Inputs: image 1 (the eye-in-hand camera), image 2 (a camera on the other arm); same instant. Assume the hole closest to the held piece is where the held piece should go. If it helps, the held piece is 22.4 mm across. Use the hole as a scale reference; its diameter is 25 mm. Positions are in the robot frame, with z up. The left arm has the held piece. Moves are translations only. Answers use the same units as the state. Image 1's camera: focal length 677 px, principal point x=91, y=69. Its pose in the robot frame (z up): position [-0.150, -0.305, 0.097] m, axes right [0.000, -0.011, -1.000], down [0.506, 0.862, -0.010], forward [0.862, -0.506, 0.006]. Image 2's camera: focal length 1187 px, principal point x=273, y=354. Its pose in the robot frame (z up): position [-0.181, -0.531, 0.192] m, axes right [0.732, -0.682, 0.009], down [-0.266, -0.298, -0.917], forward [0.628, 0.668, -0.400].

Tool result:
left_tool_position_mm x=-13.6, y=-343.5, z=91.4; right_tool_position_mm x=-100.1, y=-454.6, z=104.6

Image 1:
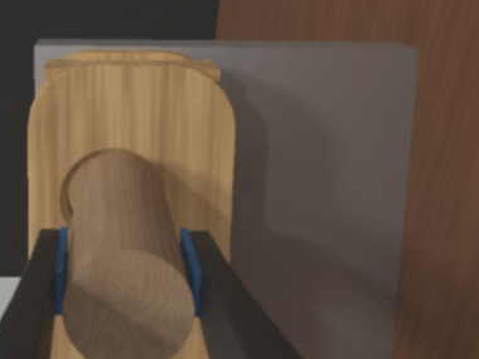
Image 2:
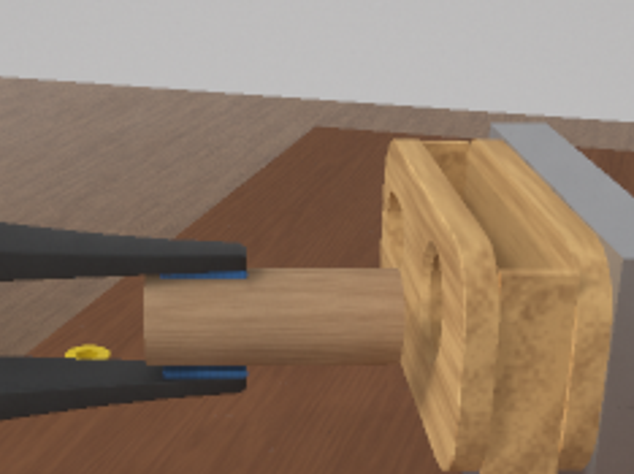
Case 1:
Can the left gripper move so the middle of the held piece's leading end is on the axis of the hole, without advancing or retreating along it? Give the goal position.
x=-10.5, y=-339.8, z=92.7
